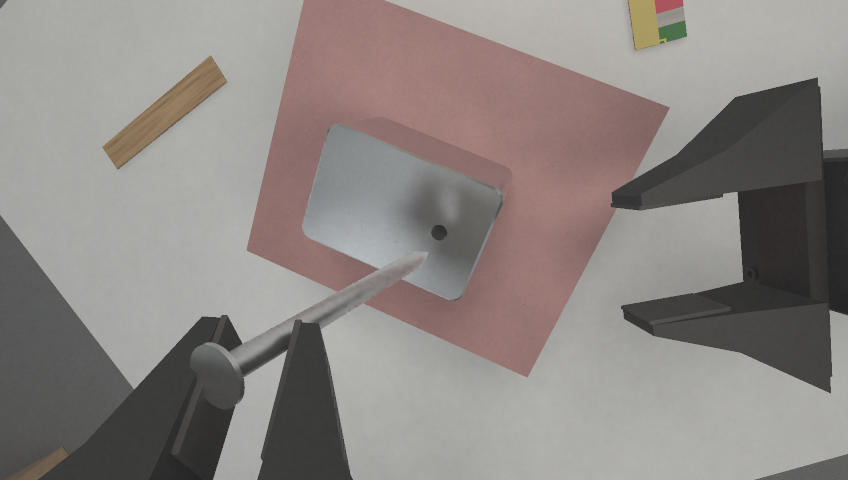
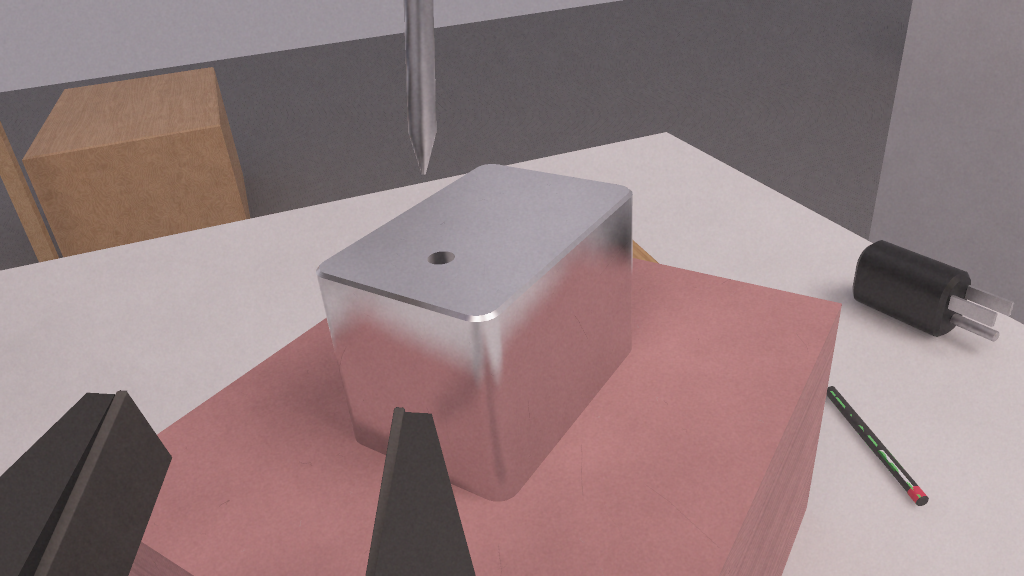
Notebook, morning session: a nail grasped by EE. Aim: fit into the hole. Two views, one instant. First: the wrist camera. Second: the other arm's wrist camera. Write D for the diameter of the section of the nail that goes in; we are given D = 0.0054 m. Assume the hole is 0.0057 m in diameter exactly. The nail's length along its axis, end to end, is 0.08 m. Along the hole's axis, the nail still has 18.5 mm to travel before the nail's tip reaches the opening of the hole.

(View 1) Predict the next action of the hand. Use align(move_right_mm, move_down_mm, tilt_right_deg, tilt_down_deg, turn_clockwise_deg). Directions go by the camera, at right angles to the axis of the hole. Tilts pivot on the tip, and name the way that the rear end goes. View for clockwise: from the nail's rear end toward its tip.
align(-0.2, -1.1, 13, 2, 0)
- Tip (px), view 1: (427, 252)
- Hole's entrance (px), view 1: (439, 232)
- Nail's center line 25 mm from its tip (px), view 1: (385, 277)
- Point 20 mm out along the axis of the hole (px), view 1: (425, 250)
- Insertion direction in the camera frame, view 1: [0.23, -0.29, 0.93]
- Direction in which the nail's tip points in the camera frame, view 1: [0.45, -0.24, 0.86]
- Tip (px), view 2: (423, 174)
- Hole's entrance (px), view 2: (441, 257)
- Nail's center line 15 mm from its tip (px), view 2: (421, 94)
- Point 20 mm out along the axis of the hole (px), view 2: (428, 166)
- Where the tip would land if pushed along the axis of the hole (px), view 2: (435, 258)
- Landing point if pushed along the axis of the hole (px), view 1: (439, 235)
